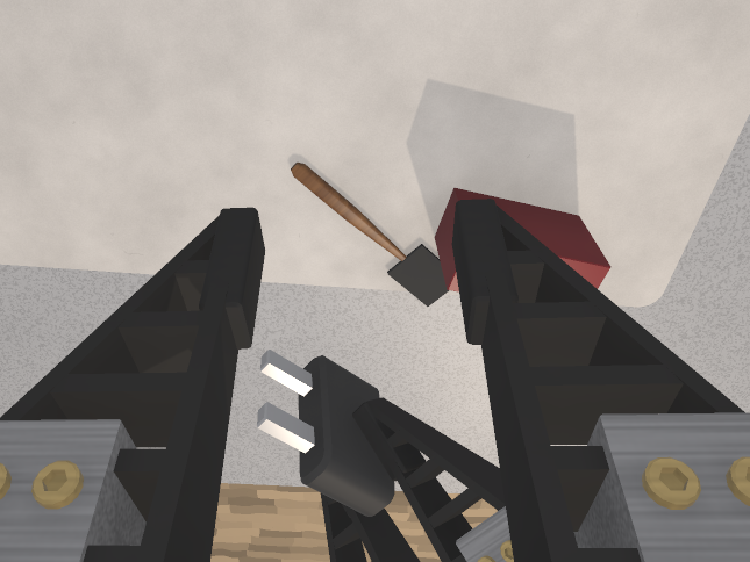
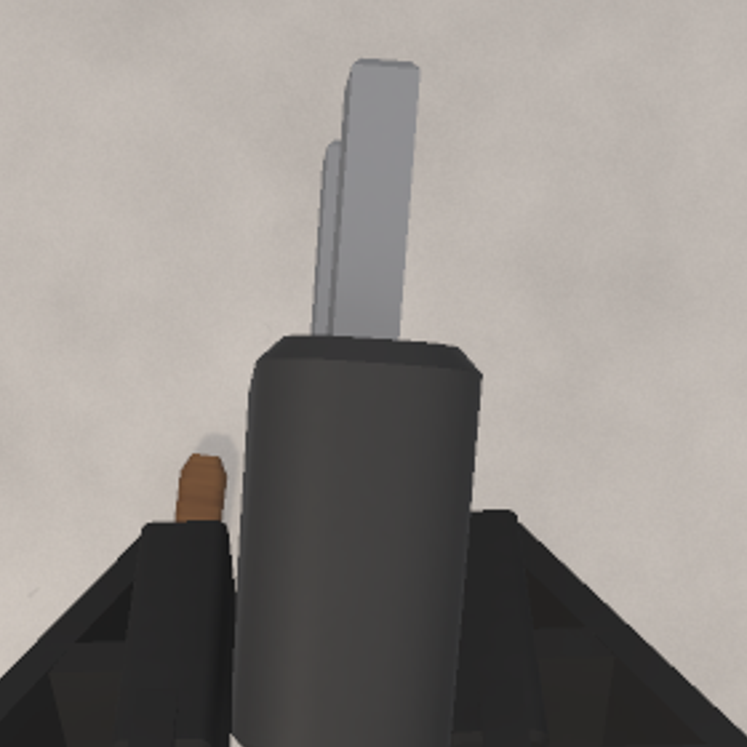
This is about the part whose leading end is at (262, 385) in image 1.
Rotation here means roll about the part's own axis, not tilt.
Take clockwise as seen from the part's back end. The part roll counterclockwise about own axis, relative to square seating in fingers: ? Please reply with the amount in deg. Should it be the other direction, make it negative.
-5
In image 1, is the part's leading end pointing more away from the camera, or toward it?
toward
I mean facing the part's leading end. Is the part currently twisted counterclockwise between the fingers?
yes
